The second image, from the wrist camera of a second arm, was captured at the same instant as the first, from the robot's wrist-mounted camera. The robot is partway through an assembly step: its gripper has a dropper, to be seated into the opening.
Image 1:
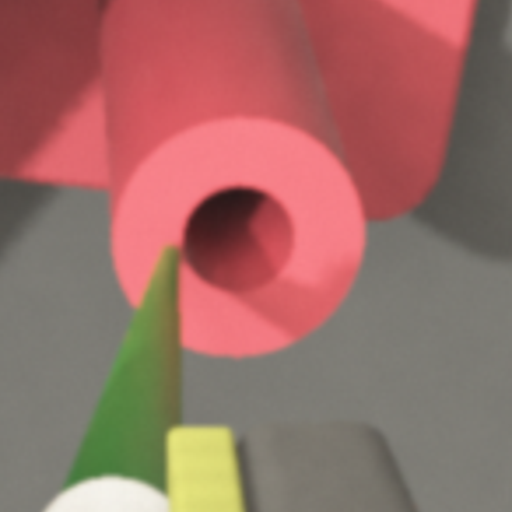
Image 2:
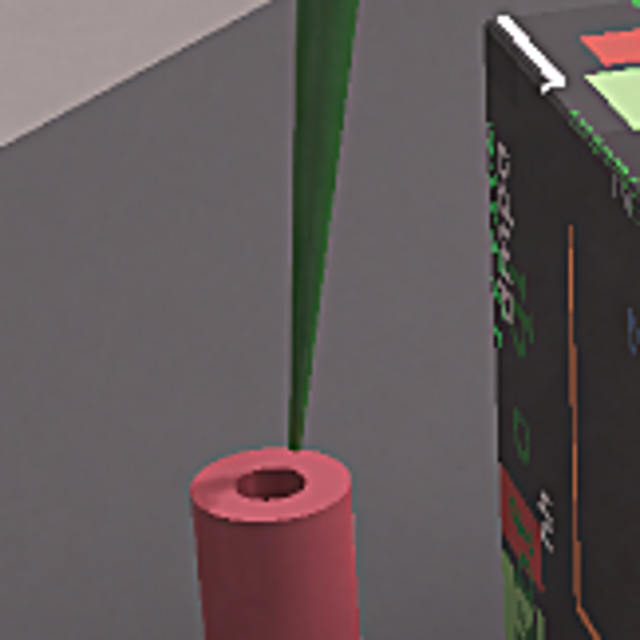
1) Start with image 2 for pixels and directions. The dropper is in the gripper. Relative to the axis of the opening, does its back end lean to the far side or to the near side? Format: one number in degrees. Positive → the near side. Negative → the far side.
-0.5
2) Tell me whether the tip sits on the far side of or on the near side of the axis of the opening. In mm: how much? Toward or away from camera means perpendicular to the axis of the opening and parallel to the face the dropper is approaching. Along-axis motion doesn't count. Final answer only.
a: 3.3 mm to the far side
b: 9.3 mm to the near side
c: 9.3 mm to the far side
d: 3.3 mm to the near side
a
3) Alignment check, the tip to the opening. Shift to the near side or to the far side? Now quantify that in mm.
3.3 mm to the near side
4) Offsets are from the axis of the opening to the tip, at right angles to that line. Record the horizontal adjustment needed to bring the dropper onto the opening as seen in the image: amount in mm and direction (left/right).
2.6 mm left
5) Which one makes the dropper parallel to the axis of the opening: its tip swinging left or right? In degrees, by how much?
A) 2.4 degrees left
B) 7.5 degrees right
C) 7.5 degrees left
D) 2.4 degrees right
B
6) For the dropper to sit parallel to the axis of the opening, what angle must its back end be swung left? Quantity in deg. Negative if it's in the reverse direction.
+7.5
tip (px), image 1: [170, 253]
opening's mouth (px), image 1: [238, 239]
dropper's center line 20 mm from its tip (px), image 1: [151, 351]
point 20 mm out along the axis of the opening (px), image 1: [261, 365]
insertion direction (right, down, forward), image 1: [-0.01, -0.48, 0.88]
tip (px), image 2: [295, 449]
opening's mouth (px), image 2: [270, 484]
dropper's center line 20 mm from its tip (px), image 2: [309, 253]
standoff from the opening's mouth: 1.8 mm
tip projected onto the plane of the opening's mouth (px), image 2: [296, 466]
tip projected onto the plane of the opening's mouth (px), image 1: [169, 243]
